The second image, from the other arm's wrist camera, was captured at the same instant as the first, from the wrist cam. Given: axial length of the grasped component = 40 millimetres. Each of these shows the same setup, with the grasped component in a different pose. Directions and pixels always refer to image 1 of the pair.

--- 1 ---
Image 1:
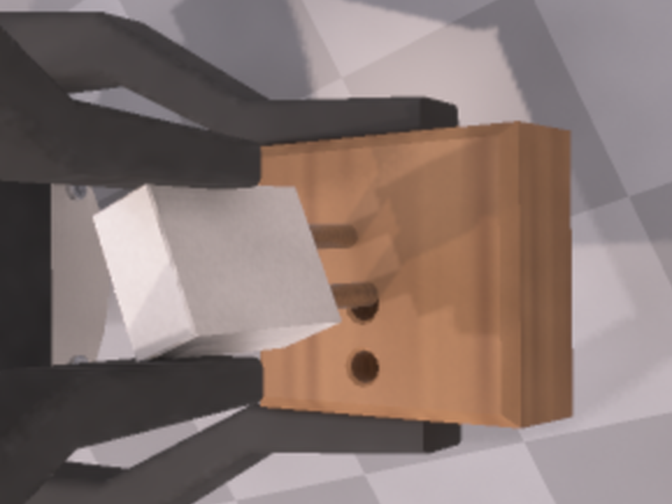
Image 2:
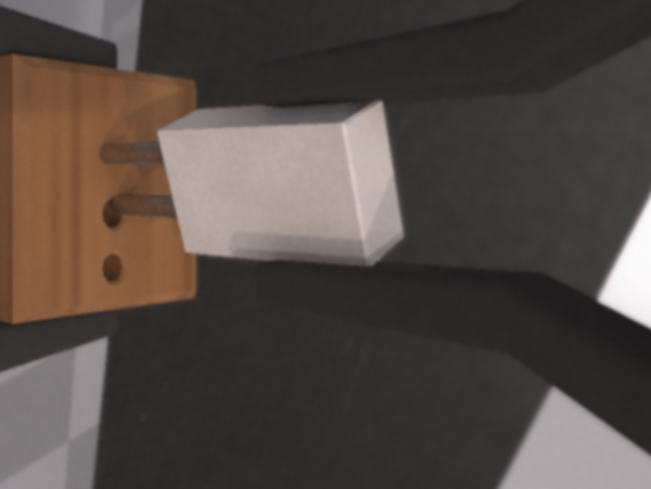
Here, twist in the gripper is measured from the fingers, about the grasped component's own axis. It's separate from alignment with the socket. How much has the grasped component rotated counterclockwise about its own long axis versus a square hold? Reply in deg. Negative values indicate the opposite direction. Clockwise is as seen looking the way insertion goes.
21
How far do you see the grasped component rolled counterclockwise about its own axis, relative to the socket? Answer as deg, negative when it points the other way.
21
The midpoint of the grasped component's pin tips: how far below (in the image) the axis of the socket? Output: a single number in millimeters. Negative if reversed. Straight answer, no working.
-9.1
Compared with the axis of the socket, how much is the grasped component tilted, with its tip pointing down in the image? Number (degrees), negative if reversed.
-1
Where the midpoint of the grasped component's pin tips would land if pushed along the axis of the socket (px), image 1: [358, 265]
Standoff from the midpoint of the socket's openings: 0.3 mm

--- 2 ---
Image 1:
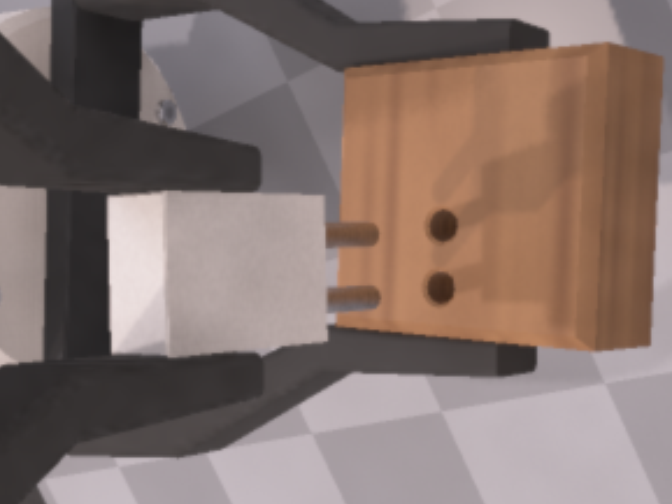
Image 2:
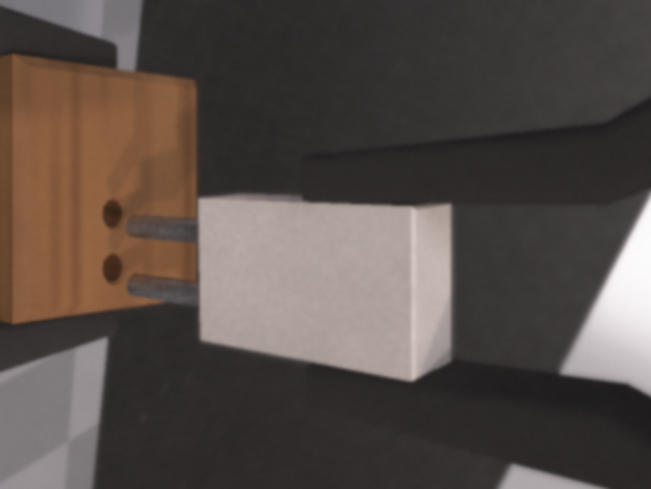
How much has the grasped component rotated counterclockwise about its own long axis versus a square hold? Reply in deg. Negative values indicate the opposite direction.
0
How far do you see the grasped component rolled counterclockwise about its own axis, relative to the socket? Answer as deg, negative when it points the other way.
3
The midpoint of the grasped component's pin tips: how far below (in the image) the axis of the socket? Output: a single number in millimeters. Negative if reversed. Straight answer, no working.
1.2
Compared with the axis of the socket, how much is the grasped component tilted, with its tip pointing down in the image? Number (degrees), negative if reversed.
-1
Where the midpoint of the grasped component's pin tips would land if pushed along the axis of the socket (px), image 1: [408, 266]
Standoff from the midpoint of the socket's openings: 8.2 mm

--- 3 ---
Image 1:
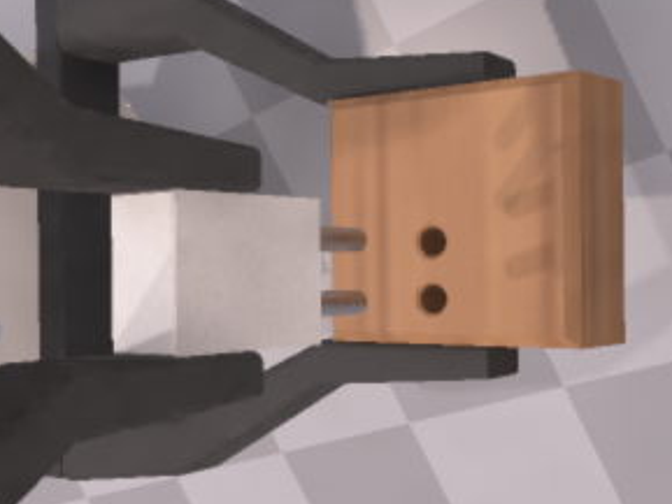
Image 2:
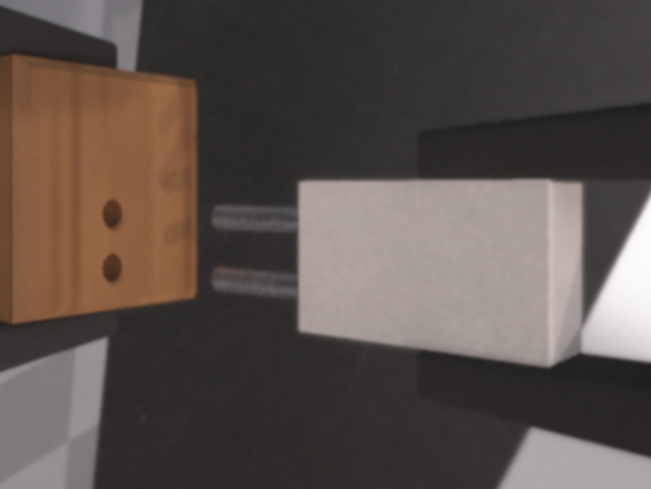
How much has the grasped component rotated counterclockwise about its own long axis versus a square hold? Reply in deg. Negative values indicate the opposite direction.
0
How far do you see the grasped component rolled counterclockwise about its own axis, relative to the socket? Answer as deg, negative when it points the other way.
0
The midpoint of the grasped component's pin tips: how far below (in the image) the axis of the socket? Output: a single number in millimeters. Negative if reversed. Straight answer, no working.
0.0
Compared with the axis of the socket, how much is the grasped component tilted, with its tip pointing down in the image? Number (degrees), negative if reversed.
0
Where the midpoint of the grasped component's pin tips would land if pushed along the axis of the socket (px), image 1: [431, 270]
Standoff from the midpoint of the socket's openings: 18.8 mm

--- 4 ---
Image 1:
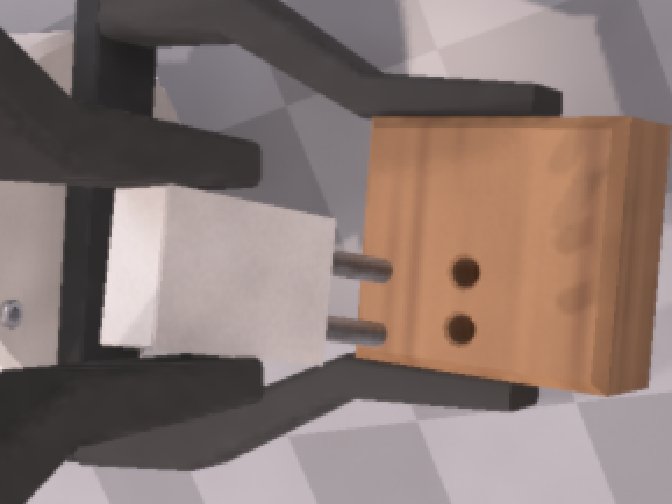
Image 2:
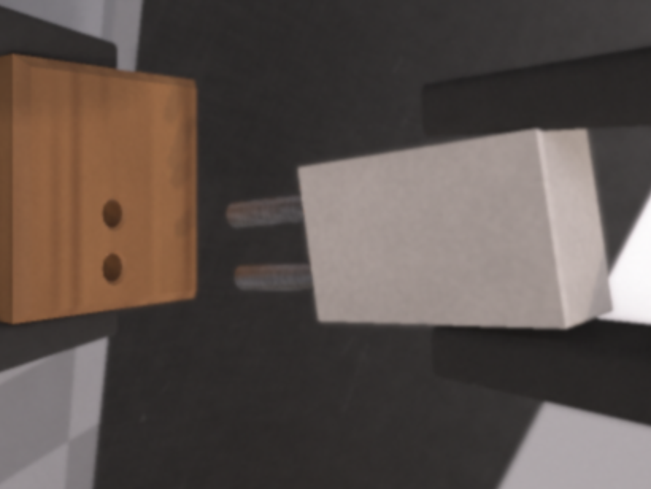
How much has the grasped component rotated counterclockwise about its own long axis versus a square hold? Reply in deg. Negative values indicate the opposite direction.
-1
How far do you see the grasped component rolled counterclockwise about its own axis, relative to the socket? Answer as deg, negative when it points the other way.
4
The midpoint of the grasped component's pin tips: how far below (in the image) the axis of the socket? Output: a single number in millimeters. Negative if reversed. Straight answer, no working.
-0.3
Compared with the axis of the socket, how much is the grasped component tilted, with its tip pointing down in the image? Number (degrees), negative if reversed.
7
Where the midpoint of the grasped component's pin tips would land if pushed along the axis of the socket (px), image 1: [464, 298]
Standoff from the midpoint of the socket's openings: 21.7 mm

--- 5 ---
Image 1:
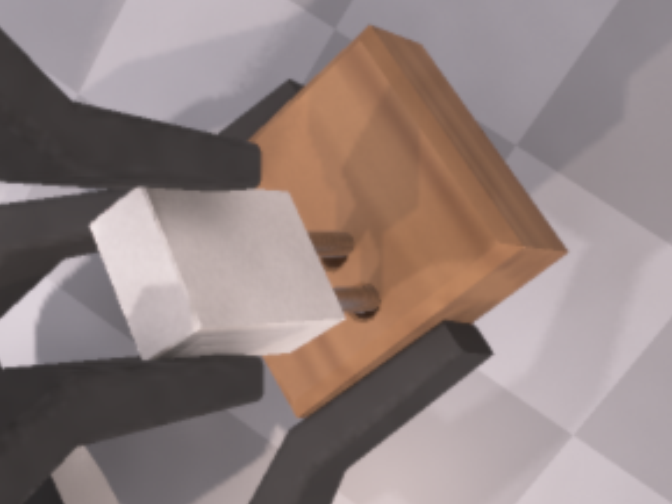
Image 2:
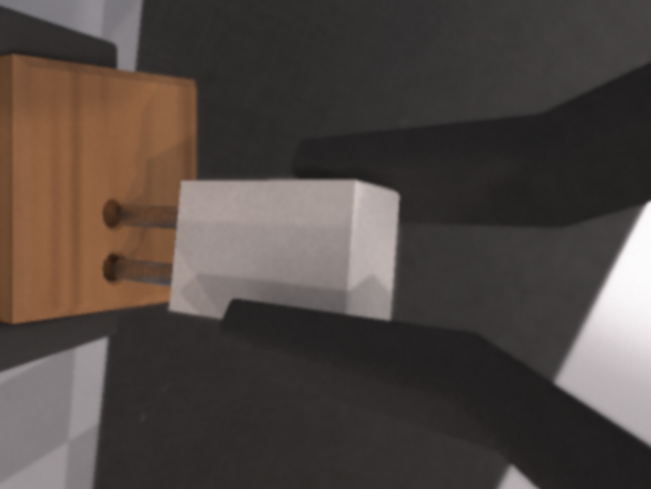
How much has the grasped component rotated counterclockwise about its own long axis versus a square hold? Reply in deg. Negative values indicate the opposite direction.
28
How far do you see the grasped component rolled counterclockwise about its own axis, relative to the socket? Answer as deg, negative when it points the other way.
-8
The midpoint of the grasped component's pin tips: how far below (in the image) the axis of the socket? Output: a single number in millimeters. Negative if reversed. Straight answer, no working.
-0.8
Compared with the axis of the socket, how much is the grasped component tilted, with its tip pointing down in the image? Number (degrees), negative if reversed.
-2
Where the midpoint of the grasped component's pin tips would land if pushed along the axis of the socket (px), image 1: [357, 271]
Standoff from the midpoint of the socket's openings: 0.3 mm

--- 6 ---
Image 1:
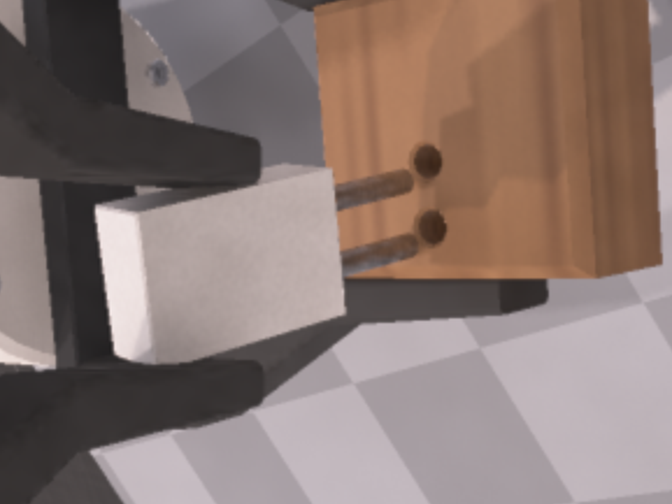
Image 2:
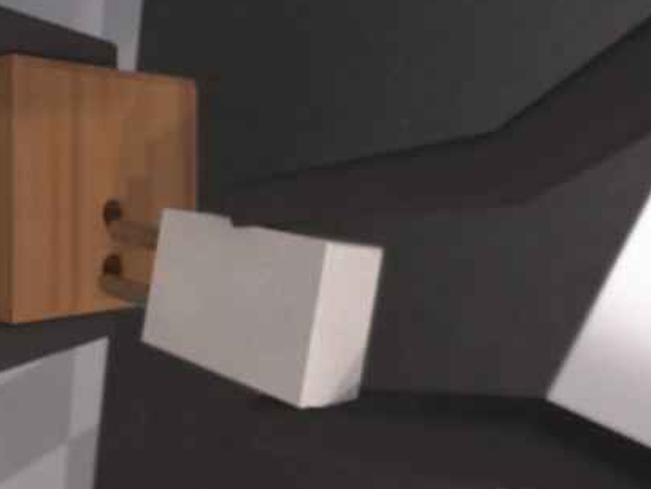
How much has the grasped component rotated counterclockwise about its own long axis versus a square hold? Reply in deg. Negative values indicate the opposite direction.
-8
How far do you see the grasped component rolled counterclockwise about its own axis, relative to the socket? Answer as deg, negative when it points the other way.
-6
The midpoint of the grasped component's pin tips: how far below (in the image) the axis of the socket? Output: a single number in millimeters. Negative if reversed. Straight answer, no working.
2.0
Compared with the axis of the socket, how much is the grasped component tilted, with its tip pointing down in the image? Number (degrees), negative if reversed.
-6
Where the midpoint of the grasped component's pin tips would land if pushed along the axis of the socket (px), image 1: [415, 212]
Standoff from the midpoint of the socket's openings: 1.5 mm
